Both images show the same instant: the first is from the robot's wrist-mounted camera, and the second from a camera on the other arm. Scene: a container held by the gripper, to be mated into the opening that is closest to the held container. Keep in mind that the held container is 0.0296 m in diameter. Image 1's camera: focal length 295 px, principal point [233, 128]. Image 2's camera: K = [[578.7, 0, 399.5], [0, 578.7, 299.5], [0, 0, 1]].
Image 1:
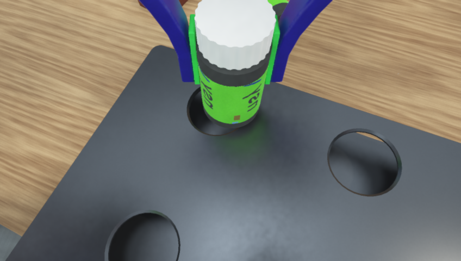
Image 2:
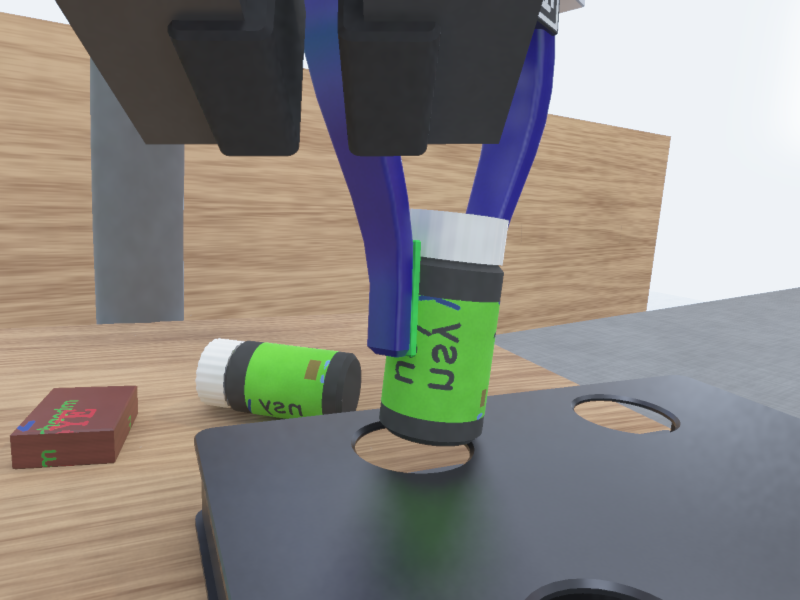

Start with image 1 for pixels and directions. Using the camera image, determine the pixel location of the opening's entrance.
[217, 107]

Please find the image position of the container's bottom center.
[231, 104]

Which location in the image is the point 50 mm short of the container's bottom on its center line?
[234, 38]

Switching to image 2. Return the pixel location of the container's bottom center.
[429, 429]

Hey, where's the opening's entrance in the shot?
[412, 443]

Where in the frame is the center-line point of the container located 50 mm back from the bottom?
[451, 255]

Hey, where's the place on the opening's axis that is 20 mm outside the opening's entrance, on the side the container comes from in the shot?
[417, 374]

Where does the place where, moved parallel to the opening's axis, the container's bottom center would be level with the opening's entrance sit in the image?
[429, 435]

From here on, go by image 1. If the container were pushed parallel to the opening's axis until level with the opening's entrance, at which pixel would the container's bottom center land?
[231, 106]

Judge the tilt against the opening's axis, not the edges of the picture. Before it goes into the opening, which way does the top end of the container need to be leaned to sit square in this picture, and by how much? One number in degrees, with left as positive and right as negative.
6°

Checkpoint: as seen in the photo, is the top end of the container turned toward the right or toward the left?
right

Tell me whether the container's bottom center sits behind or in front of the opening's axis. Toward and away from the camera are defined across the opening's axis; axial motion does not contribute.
In front
